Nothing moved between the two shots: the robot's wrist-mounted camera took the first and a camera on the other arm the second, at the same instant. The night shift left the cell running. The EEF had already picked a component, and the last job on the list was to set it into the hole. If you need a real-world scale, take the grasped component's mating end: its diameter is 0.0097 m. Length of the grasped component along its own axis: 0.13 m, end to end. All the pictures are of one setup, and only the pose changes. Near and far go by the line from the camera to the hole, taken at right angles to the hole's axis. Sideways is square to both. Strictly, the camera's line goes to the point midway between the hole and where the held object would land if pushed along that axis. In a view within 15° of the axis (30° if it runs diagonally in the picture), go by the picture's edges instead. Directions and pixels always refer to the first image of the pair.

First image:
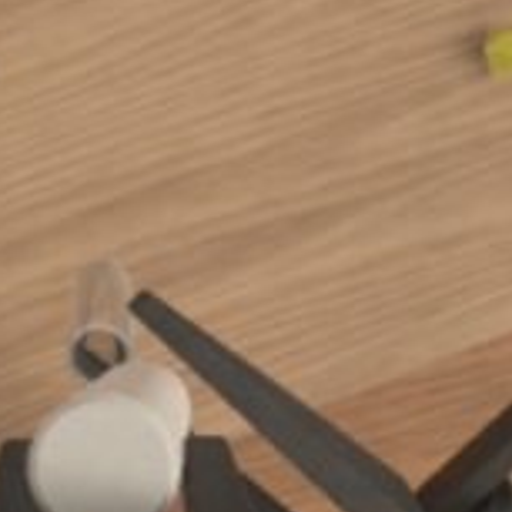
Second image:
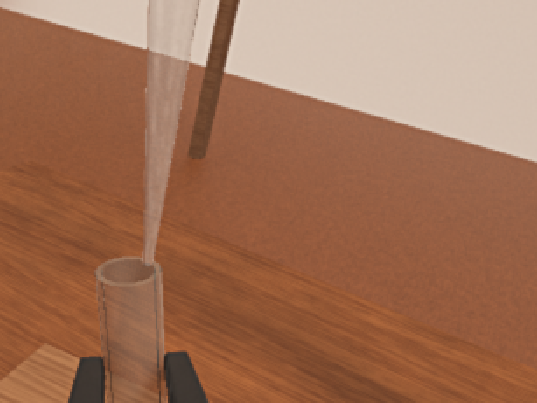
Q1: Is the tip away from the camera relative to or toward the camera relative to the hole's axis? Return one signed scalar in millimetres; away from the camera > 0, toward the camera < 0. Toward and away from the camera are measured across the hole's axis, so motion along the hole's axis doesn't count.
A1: 5.1
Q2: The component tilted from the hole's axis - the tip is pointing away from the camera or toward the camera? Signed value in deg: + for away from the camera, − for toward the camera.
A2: 16
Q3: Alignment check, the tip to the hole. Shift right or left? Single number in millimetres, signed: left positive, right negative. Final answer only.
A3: 10.8
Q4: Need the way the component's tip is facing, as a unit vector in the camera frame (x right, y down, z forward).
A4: [0.13, -0.04, 0.99]
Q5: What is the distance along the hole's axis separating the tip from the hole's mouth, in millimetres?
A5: 6.7 mm

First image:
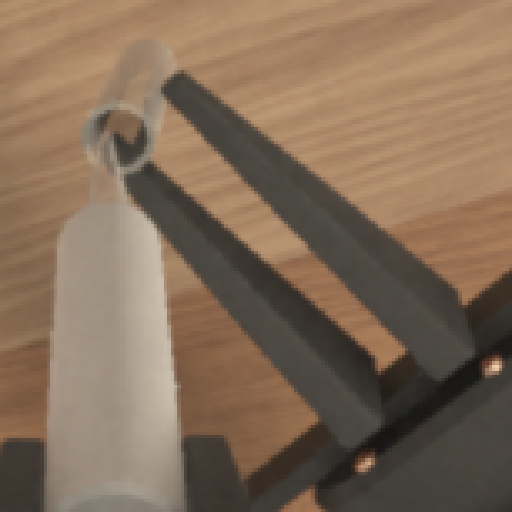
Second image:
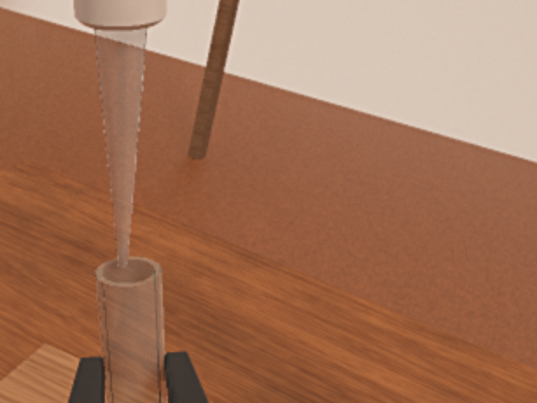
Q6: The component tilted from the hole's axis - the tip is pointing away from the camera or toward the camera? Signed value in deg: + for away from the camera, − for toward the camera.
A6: 0
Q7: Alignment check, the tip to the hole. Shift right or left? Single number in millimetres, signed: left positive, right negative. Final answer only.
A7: -2.5
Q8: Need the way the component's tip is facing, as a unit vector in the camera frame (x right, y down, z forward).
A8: [0.04, -0.49, 0.87]
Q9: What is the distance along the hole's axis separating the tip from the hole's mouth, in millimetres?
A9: 0.3 mm

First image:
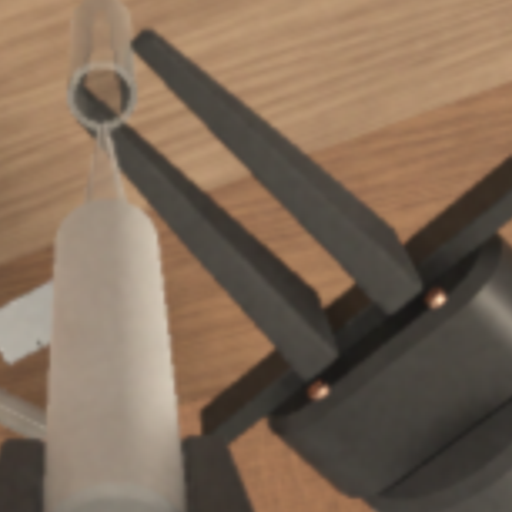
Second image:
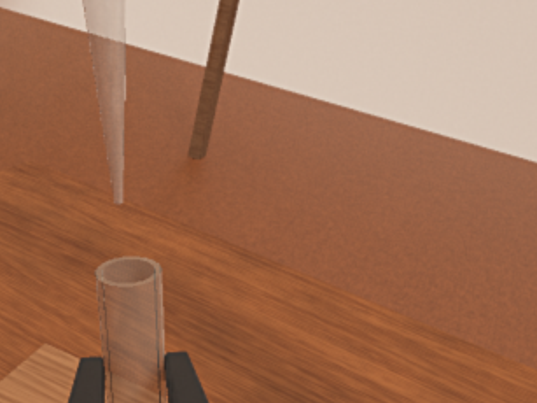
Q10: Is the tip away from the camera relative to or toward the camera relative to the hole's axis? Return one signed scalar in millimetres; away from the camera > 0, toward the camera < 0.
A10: 1.6
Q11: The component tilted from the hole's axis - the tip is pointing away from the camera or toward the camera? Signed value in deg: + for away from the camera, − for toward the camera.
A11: -1
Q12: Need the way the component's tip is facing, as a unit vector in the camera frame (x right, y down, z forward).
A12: [0.03, -0.49, 0.87]
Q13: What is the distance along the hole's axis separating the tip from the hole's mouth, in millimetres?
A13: 16.3 mm

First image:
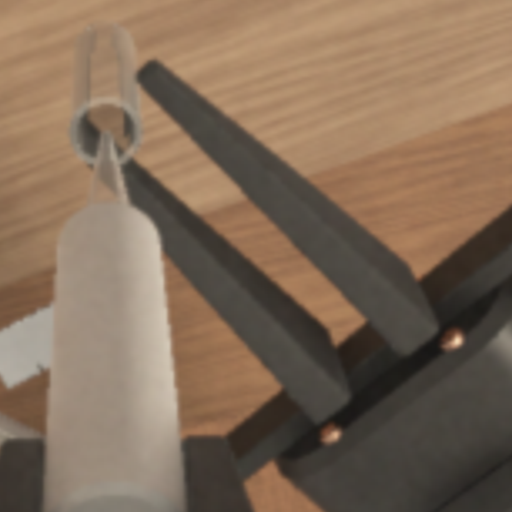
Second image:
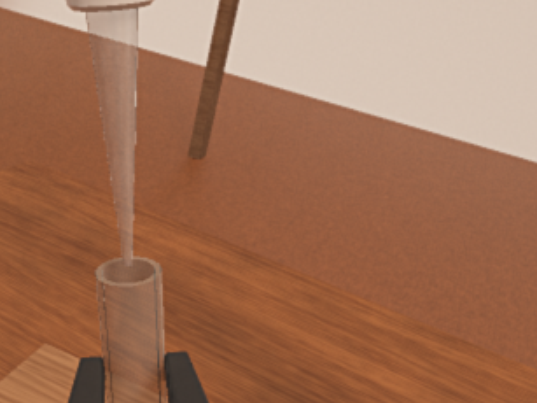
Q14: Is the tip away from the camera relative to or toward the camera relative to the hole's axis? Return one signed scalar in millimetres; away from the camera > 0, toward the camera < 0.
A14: 0.0
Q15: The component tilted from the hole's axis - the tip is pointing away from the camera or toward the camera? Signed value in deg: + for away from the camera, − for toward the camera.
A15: 0
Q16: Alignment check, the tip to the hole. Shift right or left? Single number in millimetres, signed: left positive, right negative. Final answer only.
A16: 0.0
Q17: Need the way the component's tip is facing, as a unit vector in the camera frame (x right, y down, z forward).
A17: [0.04, -0.49, 0.87]
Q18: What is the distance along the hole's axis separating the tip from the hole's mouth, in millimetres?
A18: 1.6 mm

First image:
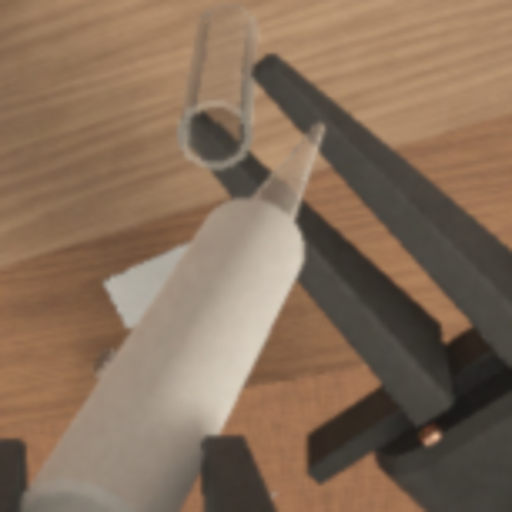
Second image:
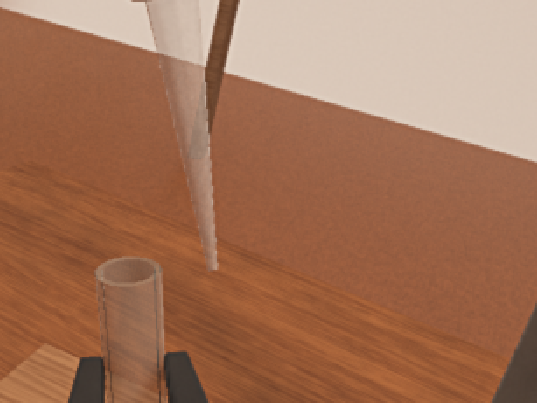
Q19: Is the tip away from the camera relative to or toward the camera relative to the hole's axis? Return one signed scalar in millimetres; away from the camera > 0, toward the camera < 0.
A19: -3.9
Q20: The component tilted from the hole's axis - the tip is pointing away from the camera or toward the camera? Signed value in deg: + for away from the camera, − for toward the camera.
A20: 3
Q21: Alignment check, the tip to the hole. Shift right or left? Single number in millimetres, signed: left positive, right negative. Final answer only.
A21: 19.5
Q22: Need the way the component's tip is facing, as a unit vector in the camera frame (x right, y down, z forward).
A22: [0.37, -0.48, 0.79]
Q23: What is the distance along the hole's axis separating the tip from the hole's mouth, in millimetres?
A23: 4.5 mm

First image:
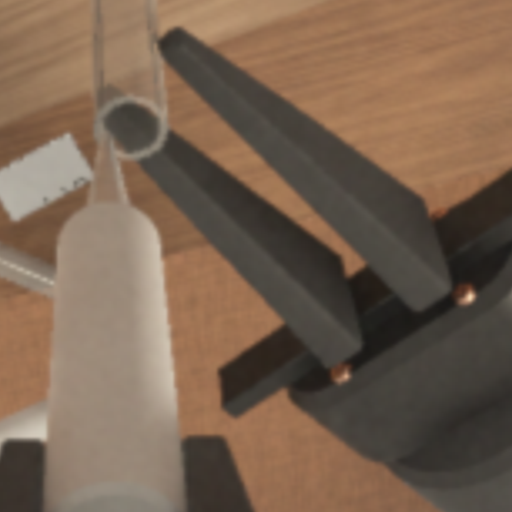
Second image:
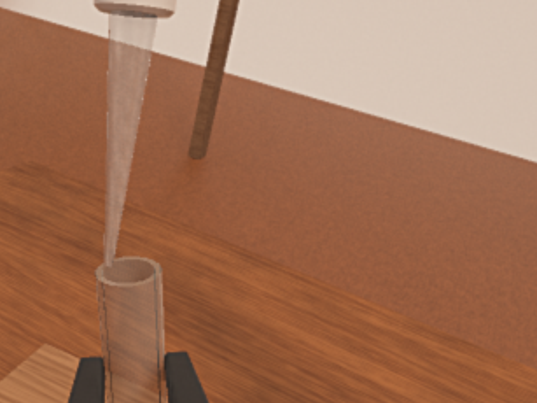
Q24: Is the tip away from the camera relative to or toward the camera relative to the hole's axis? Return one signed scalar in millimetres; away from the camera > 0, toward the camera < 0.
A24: 1.1
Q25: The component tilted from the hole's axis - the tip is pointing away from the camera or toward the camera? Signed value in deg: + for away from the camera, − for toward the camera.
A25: 14
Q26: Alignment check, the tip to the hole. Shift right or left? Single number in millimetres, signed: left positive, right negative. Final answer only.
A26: -4.9
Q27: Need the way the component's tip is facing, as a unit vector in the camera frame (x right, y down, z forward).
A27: [0.04, -0.49, 0.87]
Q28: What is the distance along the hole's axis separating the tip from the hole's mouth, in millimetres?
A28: 0.4 mm
